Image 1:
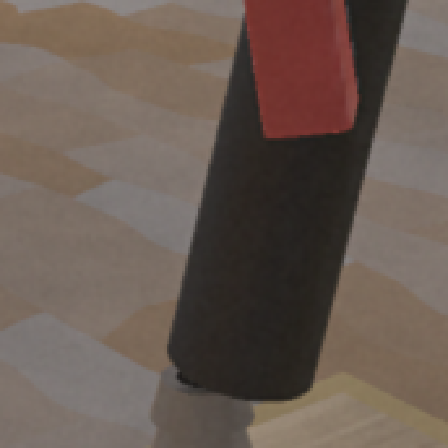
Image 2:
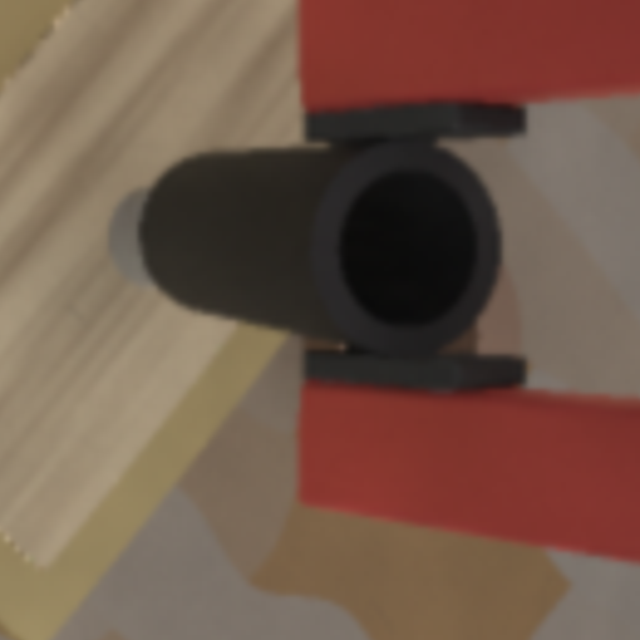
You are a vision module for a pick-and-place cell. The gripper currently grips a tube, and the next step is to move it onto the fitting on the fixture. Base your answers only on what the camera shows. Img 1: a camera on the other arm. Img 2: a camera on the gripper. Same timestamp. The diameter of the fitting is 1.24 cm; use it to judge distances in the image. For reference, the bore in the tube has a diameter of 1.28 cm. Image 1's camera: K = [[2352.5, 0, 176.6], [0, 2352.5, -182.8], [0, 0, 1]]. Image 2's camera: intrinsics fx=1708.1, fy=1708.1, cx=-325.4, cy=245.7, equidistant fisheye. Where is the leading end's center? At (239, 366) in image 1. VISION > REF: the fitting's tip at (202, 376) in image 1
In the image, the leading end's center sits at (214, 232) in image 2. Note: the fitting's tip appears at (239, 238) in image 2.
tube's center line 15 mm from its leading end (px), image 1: (268, 247)
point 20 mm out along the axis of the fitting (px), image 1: (203, 214)
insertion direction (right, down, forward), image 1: [0.00, 0.98, 0.21]
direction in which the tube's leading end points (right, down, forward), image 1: [-0.21, 0.95, 0.22]
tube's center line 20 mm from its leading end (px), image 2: (281, 238)
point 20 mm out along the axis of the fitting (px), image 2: (343, 241)
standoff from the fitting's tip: 1.9 mm
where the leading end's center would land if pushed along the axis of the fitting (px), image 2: (205, 232)
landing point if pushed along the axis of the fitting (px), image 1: (239, 381)

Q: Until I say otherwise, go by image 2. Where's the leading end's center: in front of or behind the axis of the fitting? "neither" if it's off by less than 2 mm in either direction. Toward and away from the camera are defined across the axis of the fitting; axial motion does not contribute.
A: in front

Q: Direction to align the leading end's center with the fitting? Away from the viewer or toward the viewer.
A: away

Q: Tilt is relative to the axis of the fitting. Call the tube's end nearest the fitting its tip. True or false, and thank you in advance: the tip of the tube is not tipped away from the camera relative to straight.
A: False

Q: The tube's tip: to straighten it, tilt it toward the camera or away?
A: Toward, by 12°.

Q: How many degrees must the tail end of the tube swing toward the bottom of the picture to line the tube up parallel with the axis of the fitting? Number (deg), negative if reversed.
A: -1

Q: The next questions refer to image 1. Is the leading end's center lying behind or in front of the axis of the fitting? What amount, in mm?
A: 1.2 mm in front
